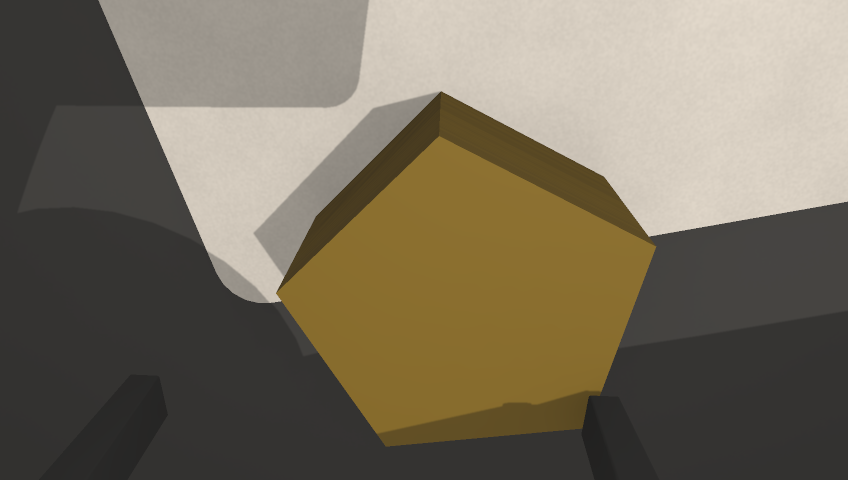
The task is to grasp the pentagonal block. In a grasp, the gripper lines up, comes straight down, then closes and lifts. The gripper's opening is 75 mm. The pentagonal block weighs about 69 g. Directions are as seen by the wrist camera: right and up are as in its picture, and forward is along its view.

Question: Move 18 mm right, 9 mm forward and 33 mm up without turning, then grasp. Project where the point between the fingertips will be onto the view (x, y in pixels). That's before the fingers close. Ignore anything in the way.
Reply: (472, 222)

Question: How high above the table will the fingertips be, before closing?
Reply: 10 mm

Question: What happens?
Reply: It's held firmly, and lifts cleanly.

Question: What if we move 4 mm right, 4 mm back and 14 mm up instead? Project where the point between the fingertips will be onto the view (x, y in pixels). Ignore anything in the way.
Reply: (394, 330)

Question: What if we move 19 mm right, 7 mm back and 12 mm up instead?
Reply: (482, 343)
